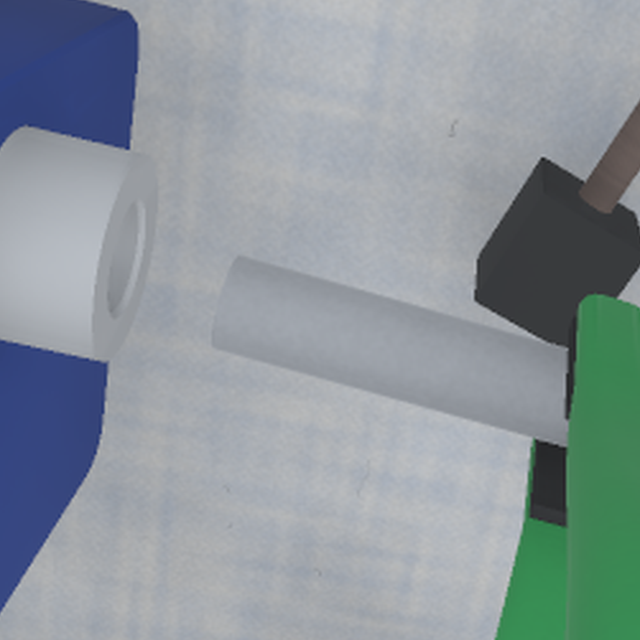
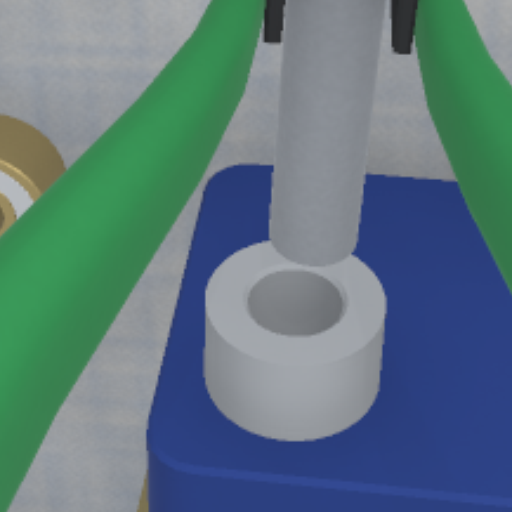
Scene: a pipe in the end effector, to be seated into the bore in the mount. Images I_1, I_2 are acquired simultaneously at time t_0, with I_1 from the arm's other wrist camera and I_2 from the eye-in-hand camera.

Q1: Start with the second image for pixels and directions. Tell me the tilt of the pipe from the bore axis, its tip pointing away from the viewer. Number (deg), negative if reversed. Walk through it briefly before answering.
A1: Tip at x=313, y=234
30 mm back along its center line: x=334, y=13
If it were straight, that would be at x=325, y=4
The difference has a component of 7.9 px toward the viewer
At about 4.76 px/mm, that's 7.9 / 4.76 = 1.7 mm
Its rear end leans asin(1.7 / 30) = 3° that way, so its tip points away from the viewer
=> 3
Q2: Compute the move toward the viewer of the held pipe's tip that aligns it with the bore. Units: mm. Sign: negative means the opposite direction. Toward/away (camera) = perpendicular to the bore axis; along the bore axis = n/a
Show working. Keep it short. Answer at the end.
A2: The second image: tip at x=313, y=234, bore at x=295, y=298
The first image: tip at x=227, y=302, bore at x=127, y=259
Let g be the gap along the axis, d the offset away from the second image's camera, and s the offset to the right in the second image
s ≈ 1.7 mm
In the second image it looks 7.1 mm out along the axis: 0.74 g + 0.67 d = 7.1
In the first image it looks 10.3 mm out along the axis: 0.97 g + 0.2 d + 0.1 s = 10.3
Solving: g = 10.7 mm, d = -1.2 mm
=> -1.2
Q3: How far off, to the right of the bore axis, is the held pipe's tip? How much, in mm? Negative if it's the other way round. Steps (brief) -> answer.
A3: Tip at x=313, y=234, bore at x=295, y=298
Gap along the axis ≈ 10.7 mm
Pushed straight in, it lands at x=309, y=306
Its miss has a component of 13.9 px to the right
Scale that way ≈ 8.45 px/mm
Offset = 13.9 / 8.45 = 1.6 mm
=> 1.6
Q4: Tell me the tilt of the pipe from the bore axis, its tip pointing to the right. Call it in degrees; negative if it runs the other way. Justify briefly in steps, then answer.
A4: Tip at x=313, y=234
30 mm back along its center line: x=334, y=13
If it were straight, that would be at x=325, y=4
The difference has a component of 9.5 px to the right
At about 9.74 px/mm, that's 9.5 / 9.74 = 1.0 mm
Its rear end leans asin(1.0 / 30) = 2° that way, so its tip points to the left
=> -2
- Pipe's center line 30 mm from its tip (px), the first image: x=508, y=381
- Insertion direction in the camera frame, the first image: [-0.97, -0.22, -0.12]
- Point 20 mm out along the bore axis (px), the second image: x=302, y=160
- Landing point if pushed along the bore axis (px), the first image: x=122, y=278
